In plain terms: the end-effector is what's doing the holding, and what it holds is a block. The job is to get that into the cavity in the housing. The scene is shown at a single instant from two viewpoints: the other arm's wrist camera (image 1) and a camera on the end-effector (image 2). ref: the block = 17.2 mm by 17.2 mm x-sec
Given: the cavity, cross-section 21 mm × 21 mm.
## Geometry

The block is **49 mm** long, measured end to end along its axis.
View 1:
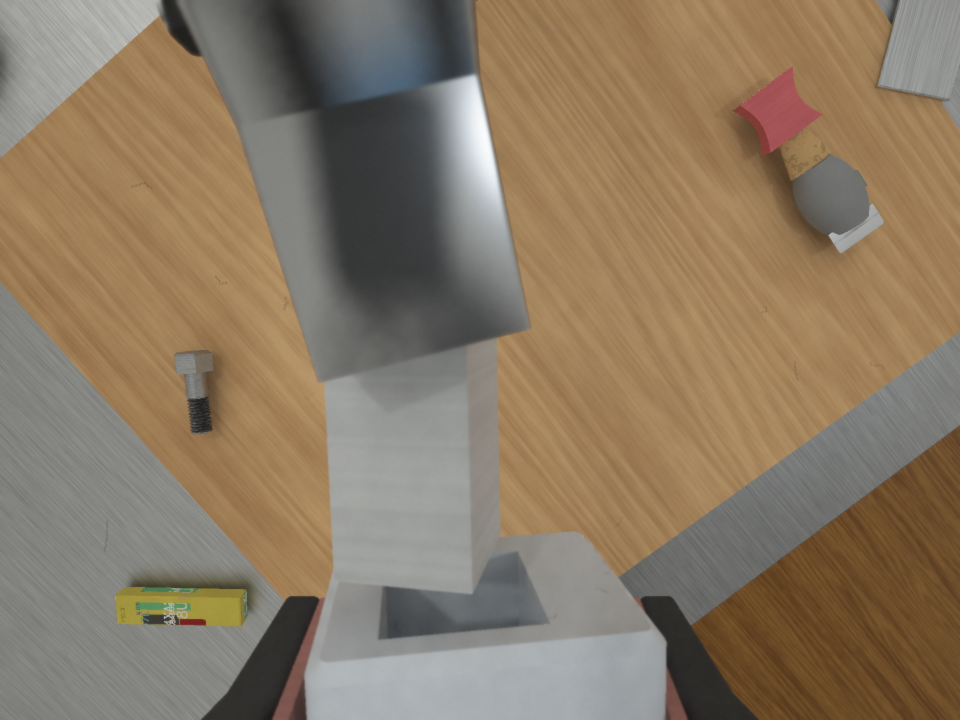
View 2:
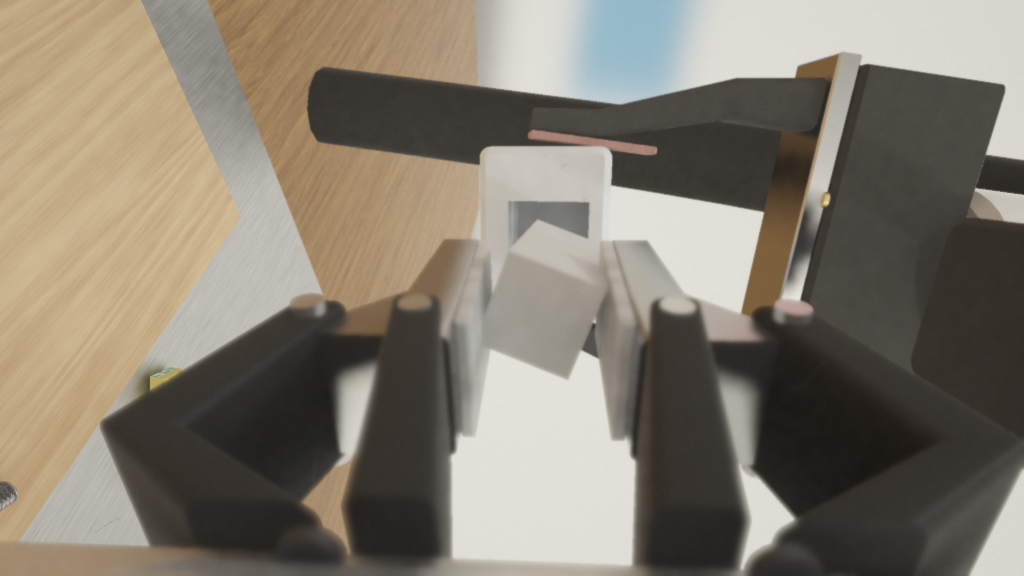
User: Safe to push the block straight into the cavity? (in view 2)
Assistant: Not yet. Roll the block 20 degrees anticlockwise, as seen from its rear end. Shift the block 3.0 mm to the left and 4.6 mm toward the top of the picture. Then slide it straight in.

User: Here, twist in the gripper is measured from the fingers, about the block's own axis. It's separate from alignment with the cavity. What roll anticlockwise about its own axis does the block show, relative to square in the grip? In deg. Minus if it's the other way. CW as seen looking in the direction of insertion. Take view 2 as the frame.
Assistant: -20
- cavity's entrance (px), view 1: [458, 589]
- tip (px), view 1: [424, 555]
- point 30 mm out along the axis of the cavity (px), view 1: [452, 375]
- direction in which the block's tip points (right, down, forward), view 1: [0.02, 0.99, 0.10]
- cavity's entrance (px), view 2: [547, 241]
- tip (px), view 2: [557, 263]
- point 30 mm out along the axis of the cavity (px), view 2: [536, 262]
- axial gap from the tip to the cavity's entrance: 6.6 mm
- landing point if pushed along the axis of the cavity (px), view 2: [558, 259]
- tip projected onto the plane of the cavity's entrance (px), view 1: [425, 603]
